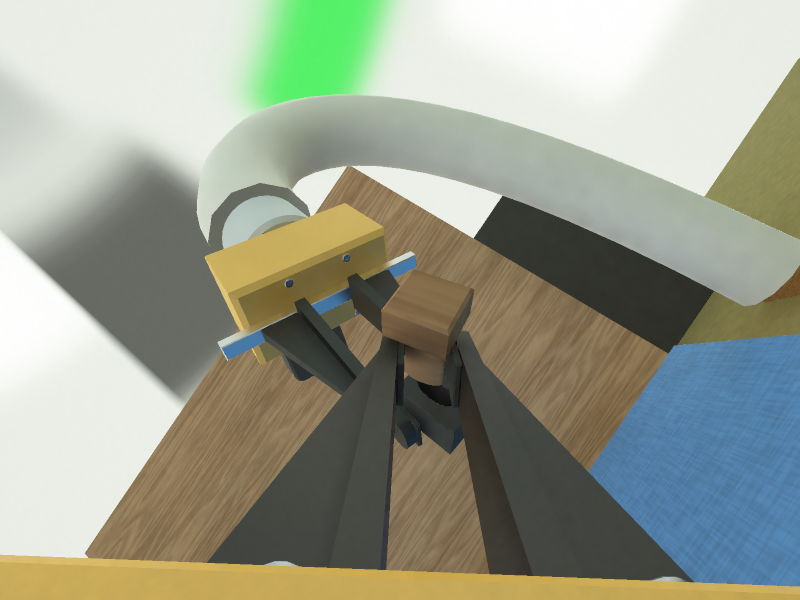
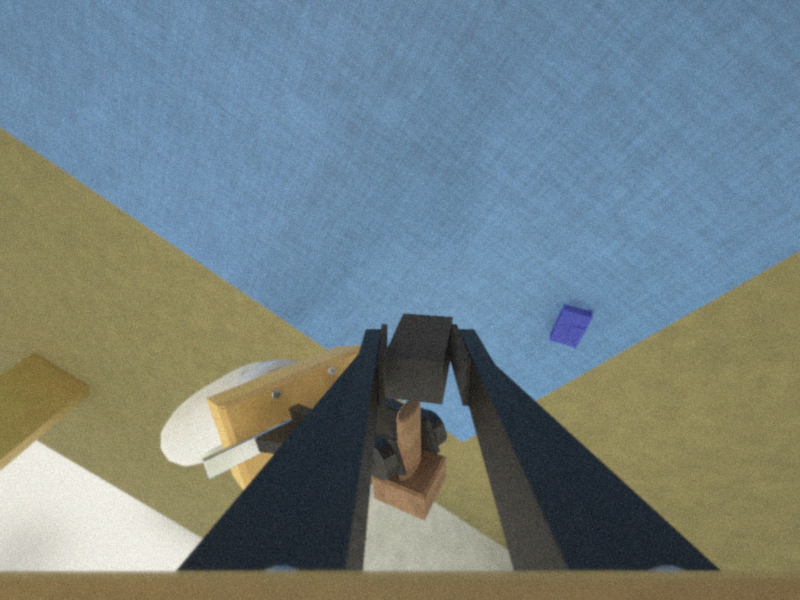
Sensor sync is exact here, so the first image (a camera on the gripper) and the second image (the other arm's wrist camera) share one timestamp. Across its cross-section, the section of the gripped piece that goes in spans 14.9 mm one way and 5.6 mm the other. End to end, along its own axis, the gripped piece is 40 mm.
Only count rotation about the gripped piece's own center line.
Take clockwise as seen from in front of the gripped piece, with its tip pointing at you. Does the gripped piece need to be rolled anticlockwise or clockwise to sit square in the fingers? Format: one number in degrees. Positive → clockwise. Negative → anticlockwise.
25
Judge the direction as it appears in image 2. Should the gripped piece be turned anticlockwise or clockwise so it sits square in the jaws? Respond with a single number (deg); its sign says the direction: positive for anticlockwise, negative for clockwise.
-25
